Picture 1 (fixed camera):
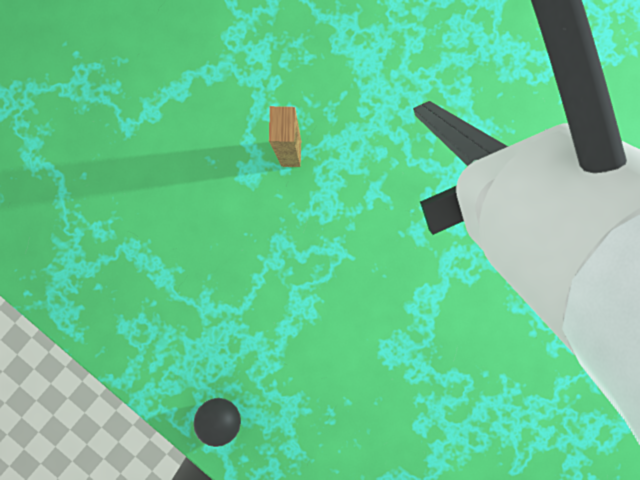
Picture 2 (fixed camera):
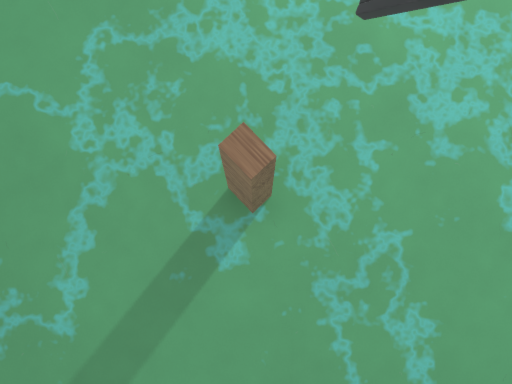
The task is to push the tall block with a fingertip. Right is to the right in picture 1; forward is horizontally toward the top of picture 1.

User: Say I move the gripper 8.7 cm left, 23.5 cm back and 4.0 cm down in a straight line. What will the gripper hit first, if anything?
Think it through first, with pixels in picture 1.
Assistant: Path of the gripper's tip: (421, 107) to (286, 459)
Height above the table: 11.7 cm to 7.7 cm
Nothing is in the way.
Answer: Nothing
